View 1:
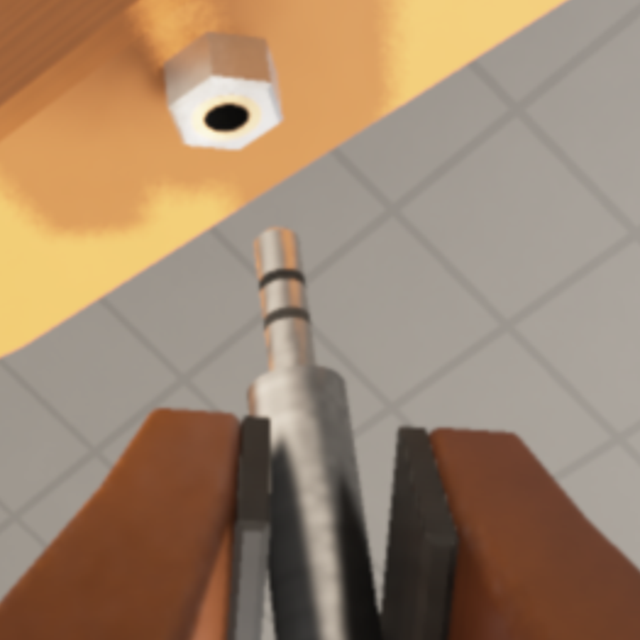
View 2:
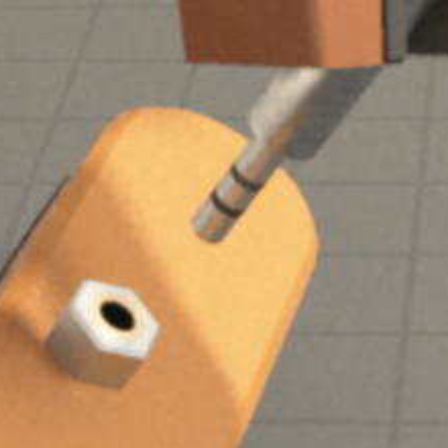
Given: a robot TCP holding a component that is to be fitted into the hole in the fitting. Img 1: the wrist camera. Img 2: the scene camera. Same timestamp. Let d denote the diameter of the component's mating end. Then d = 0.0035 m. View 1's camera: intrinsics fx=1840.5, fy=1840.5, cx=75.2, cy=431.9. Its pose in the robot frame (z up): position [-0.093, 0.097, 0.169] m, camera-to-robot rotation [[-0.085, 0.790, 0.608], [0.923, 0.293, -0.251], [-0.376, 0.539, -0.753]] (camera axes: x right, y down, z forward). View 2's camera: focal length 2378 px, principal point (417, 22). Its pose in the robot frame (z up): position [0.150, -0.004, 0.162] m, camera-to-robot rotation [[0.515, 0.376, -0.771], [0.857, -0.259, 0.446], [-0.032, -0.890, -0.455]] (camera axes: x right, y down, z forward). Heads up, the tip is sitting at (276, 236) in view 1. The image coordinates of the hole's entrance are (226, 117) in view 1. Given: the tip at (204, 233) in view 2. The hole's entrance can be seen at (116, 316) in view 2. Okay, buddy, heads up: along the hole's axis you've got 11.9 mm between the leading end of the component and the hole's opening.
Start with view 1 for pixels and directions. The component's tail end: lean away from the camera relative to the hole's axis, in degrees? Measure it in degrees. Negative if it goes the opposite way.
0

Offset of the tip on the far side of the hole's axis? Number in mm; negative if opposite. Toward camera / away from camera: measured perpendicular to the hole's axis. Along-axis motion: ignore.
0.4

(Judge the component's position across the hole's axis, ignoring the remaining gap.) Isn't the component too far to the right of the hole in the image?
Yes

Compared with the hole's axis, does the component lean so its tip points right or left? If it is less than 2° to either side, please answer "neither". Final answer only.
neither
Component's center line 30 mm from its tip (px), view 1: (321, 587)
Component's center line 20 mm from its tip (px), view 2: (318, 83)
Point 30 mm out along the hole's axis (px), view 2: (282, 95)
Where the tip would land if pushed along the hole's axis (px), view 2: (141, 317)
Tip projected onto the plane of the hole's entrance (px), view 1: (260, 116)
